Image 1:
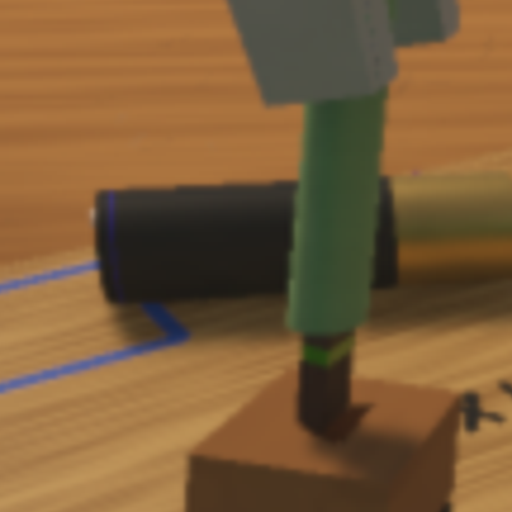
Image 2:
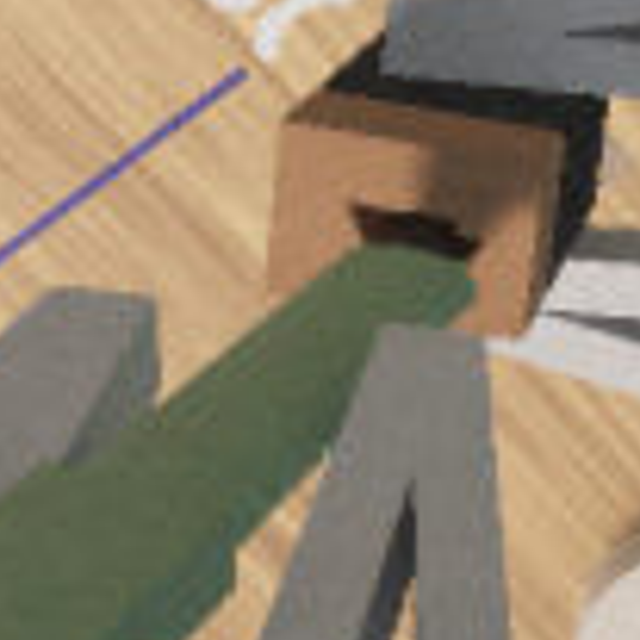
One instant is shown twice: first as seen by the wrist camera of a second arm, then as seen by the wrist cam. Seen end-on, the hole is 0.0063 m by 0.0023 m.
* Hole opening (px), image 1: (335, 420)

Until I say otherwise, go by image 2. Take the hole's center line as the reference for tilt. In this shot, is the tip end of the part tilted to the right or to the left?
It's tilted to the right.

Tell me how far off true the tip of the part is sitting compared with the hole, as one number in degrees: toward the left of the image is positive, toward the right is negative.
-6°

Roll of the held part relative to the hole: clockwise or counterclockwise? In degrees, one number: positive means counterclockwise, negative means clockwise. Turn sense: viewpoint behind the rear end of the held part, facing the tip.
3
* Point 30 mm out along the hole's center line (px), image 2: (201, 485)
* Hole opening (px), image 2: (401, 232)
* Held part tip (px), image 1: (319, 418)
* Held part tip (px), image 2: (441, 247)
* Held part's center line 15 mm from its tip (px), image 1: (344, 128)
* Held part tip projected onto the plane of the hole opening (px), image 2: (445, 241)
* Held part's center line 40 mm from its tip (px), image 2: (44, 613)

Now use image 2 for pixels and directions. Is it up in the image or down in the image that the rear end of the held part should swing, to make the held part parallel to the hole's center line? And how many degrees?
Down, 1°
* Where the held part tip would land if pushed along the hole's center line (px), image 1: (319, 435)

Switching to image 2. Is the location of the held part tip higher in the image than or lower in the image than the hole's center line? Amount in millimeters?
Lower, 0.4 mm

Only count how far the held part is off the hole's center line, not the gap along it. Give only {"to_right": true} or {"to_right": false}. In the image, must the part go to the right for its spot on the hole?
{"to_right": false}

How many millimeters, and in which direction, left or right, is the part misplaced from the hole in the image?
2.5 mm, right
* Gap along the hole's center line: 1.0 mm

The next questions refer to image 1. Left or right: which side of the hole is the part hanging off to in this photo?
left
